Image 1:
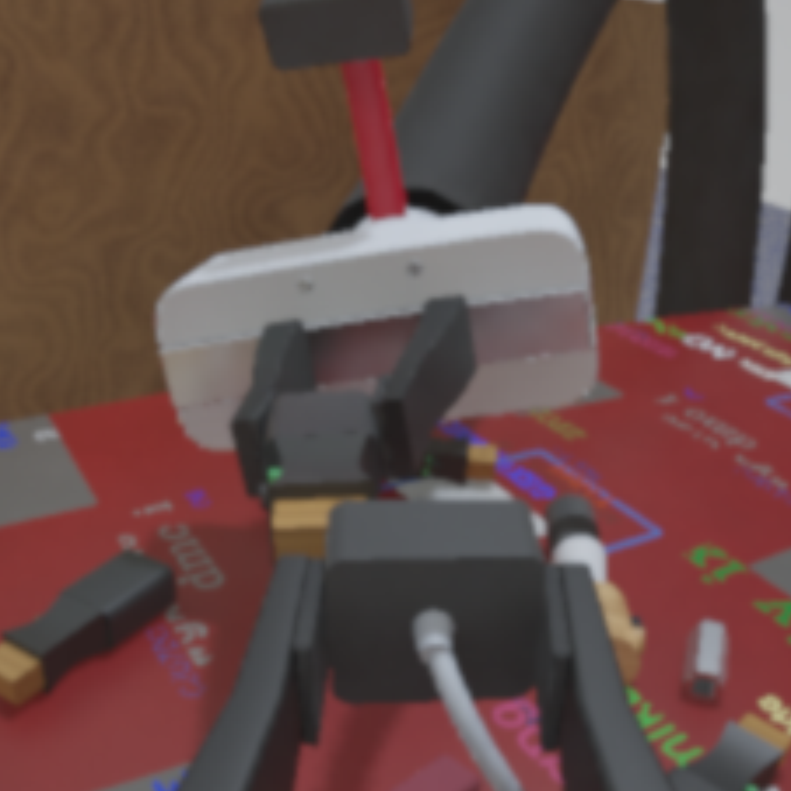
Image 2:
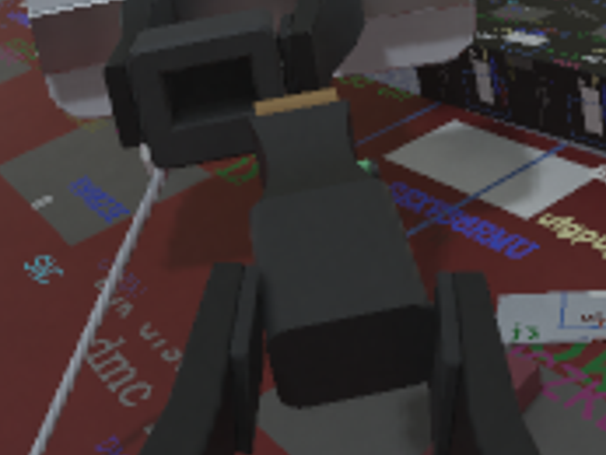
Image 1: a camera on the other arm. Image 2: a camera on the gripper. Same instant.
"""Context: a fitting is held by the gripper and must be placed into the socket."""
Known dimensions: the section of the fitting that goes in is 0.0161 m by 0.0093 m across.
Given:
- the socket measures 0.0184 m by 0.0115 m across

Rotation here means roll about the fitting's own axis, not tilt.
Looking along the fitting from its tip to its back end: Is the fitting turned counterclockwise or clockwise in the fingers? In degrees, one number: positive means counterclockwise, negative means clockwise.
-9

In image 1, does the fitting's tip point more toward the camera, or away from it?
toward

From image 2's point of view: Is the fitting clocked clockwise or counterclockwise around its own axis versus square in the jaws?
counterclockwise

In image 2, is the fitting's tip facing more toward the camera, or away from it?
away

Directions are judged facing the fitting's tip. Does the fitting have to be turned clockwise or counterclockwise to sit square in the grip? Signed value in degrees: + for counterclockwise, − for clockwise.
9

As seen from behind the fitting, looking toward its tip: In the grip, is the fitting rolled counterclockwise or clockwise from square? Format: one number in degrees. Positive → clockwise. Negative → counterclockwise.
-9
